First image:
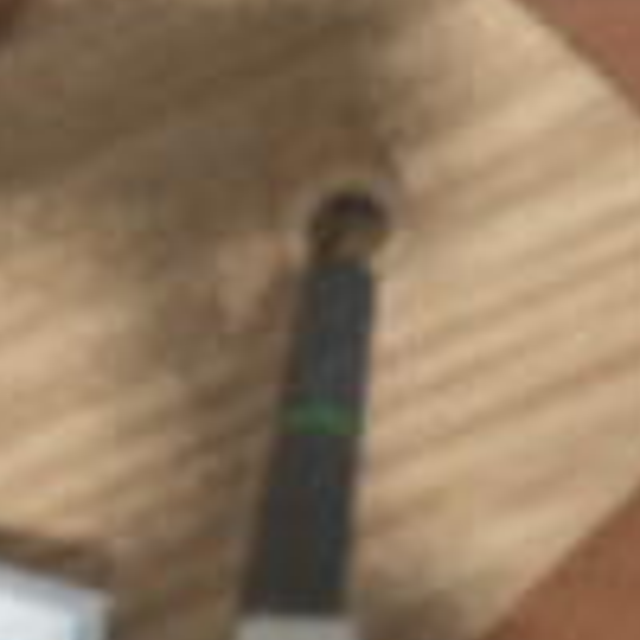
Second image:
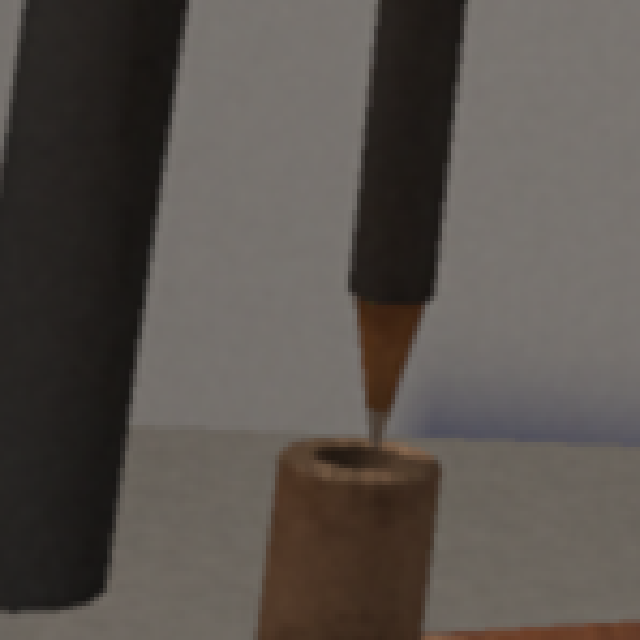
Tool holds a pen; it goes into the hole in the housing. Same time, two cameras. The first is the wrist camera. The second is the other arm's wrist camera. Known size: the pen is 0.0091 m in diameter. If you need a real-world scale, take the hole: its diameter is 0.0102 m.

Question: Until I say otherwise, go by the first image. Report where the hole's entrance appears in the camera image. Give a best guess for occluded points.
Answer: (347, 229)
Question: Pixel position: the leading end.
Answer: (346, 242)
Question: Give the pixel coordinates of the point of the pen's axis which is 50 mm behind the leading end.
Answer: (322, 401)
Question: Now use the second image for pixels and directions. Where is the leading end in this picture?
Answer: (375, 445)
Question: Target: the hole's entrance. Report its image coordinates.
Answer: (361, 457)
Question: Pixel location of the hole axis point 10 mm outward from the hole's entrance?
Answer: (373, 360)
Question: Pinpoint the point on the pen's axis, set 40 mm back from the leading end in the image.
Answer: (415, 66)
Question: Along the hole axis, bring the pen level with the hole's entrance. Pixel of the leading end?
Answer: (373, 459)
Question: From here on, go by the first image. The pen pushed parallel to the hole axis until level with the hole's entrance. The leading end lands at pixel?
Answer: (345, 239)
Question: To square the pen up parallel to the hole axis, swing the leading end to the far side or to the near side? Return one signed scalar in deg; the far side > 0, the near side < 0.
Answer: -3
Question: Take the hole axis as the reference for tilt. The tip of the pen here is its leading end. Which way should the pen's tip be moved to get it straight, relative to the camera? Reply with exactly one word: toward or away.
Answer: toward
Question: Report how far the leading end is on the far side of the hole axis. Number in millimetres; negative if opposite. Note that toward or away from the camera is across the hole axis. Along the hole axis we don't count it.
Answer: 1.1
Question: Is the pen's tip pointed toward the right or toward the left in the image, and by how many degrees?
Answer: Toward the right, 8°
